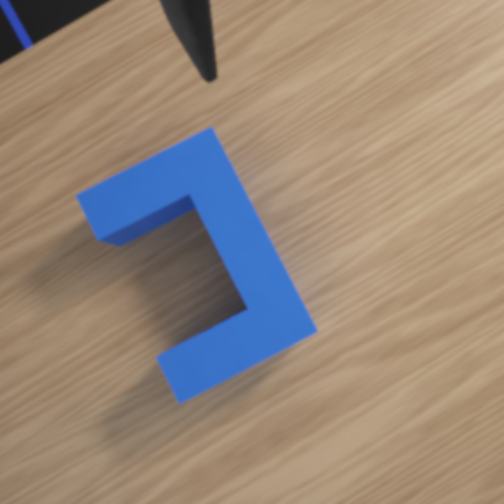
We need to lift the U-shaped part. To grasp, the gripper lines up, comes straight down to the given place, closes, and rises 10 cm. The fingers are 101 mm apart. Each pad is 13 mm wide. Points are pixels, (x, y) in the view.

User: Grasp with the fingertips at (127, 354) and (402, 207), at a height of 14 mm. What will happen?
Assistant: It's held firmly, and lifts cleanly.
